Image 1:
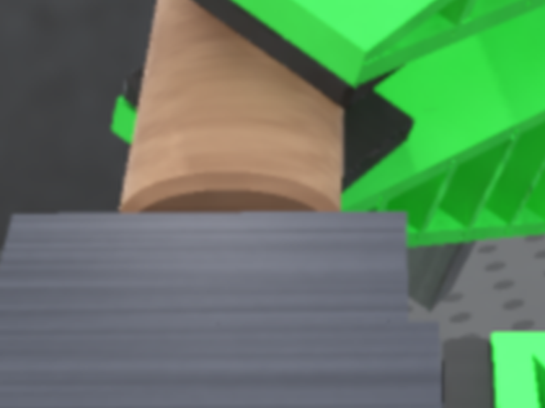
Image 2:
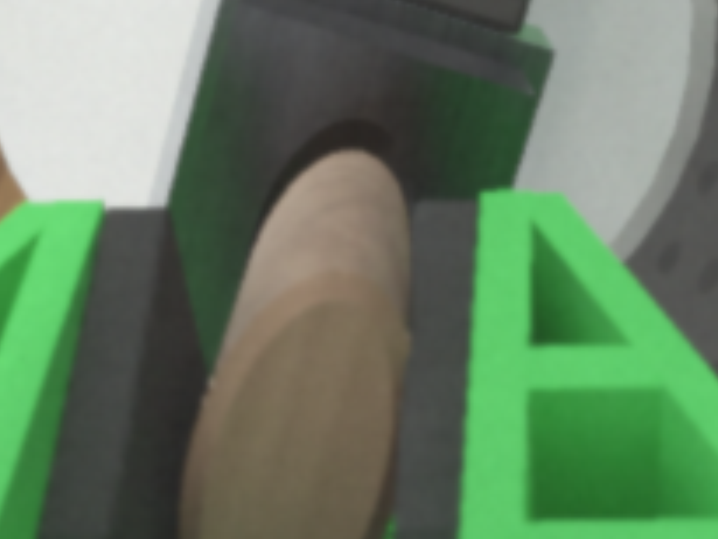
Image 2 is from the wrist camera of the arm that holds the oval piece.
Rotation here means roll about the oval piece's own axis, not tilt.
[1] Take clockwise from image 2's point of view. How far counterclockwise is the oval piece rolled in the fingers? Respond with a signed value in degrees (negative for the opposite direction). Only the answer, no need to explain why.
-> -18.9

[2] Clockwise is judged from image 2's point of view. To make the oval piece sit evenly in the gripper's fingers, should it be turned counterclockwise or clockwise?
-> counterclockwise

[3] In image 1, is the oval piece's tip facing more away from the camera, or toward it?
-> toward
